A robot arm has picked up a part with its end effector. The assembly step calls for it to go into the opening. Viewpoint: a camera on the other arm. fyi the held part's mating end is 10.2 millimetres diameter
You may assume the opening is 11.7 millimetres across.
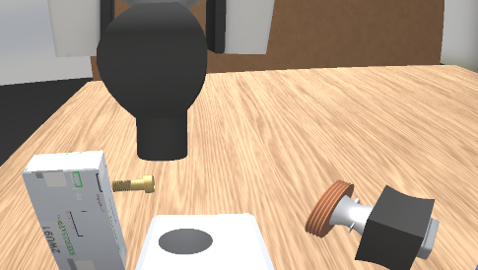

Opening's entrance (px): x=185, y=240
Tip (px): x=162, y=156
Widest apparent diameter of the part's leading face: 48 px
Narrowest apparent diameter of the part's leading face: 9 px
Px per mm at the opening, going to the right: 4.7
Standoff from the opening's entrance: 18.5 mm
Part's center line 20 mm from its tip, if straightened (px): x=159, y=56
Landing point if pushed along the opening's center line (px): x=167, y=237
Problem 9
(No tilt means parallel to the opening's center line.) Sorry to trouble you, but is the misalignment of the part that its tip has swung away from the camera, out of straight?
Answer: No
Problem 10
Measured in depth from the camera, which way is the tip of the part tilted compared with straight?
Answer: Toward the camera
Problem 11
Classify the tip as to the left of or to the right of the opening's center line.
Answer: Left
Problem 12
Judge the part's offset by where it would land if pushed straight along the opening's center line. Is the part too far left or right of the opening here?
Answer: left
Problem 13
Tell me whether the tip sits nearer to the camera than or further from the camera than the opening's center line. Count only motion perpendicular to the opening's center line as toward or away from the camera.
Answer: Further
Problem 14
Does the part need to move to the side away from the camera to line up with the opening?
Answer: No
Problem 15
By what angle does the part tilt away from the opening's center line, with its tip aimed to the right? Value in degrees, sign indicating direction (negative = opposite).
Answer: -1
